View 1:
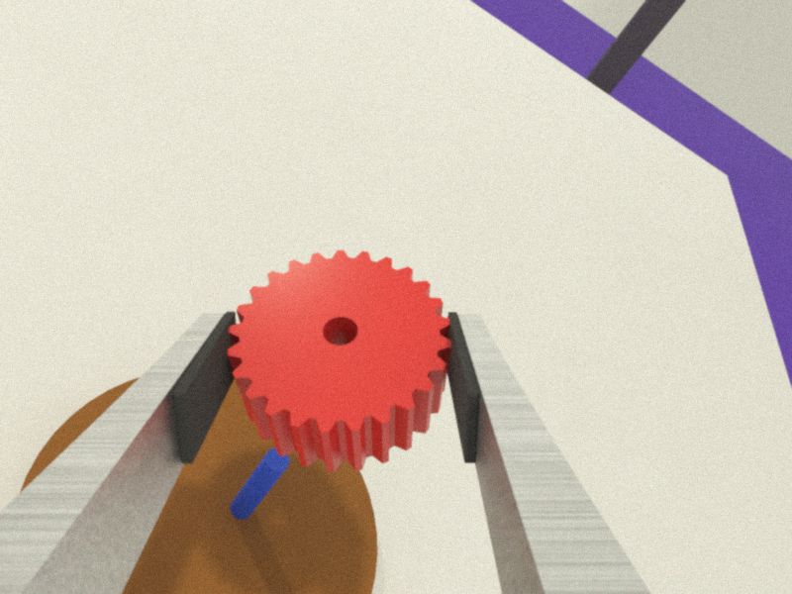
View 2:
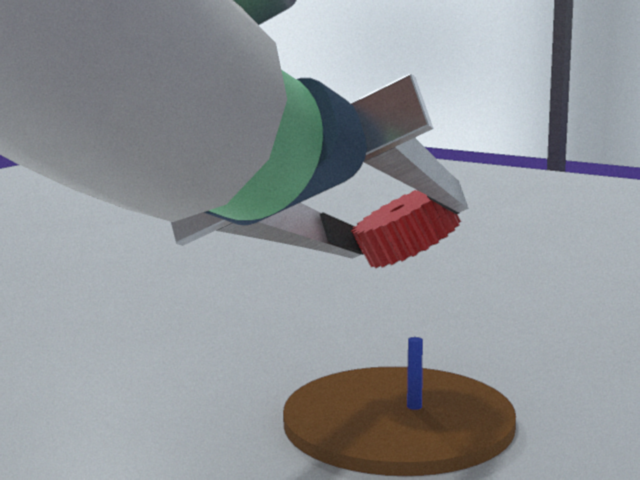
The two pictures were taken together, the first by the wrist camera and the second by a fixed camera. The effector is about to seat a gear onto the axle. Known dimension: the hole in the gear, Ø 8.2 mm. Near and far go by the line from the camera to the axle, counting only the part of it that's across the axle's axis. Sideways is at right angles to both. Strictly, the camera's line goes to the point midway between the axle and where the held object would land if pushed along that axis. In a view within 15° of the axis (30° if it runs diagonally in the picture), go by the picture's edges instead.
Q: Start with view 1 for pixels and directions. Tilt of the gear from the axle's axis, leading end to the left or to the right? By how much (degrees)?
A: right, 21°
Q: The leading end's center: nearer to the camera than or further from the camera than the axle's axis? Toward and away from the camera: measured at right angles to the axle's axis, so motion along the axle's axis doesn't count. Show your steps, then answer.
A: View 1: leading end at (344, 376), axle at (277, 459)
View 2: leading end at (415, 242), axle at (415, 339)
Let g be the gap along the axis, d the offset away from view 1's camera, and s the offset to the right in view 1
s ≈ 1.1 mm
In view 1 it looks 25.9 mm out along the axis: 0.54 g + 0.84 d = 25.9
In view 2 it looks 48.3 mm out along the axis: 0.94 g + 0.27 d - 0.21 s = 48.3
Solving: g = 52.5 mm, d = -2.9 mm
Answer: nearer
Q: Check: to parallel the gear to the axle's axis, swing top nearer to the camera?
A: no
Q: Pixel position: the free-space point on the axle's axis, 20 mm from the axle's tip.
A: (300, 428)
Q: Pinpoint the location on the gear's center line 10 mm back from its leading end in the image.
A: (342, 354)
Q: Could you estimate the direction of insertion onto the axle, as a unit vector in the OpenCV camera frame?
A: [-0.46, 0.62, 0.64]
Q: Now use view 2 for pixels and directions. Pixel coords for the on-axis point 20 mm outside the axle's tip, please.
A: (415, 302)
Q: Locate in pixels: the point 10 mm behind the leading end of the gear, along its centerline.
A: (406, 225)
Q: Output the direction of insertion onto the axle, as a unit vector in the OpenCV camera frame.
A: [0.01, 0.97, 0.24]
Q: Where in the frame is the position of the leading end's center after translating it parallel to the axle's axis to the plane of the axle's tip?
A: (413, 341)
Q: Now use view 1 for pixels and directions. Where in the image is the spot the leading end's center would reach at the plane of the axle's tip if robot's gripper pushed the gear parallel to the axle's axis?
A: (275, 468)
